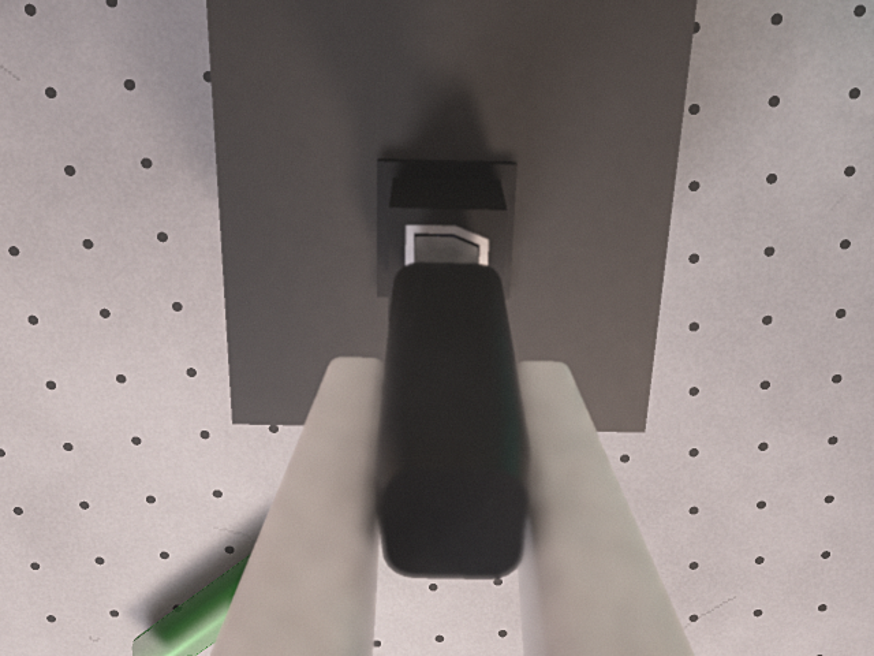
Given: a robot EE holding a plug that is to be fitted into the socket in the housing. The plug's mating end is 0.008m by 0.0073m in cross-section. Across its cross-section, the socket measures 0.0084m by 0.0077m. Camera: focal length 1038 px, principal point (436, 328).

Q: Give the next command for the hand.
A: It's lined up and straight, so push it straight in.

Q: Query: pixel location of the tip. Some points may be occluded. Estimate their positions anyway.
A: (445, 268)

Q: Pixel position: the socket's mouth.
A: (446, 267)

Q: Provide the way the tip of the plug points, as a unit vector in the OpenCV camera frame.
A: [0.00, -0.39, 0.92]

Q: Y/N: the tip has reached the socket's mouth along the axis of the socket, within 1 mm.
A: Yes

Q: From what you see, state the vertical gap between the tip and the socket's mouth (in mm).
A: 0 mm

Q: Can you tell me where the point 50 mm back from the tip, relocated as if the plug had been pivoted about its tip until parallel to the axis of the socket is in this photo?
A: (453, 506)

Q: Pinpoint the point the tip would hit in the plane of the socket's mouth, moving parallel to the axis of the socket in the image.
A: (445, 268)
